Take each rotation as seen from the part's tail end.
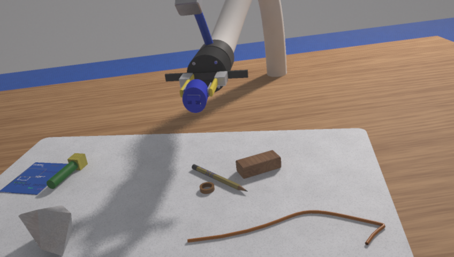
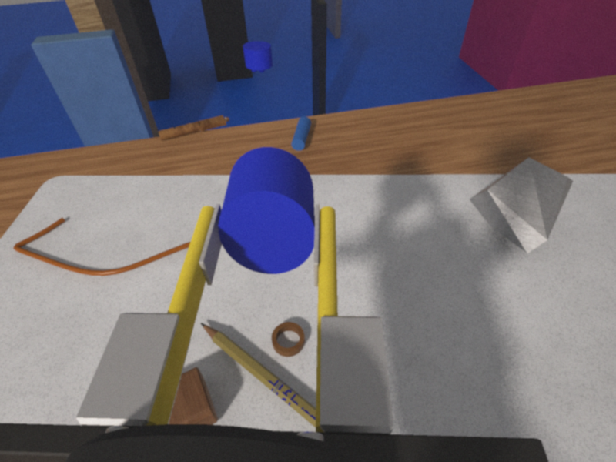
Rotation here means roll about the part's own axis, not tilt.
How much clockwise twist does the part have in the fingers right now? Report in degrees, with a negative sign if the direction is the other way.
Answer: -4
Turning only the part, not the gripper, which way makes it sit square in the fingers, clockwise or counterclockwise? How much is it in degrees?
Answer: clockwise, 4°
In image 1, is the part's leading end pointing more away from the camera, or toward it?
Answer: toward
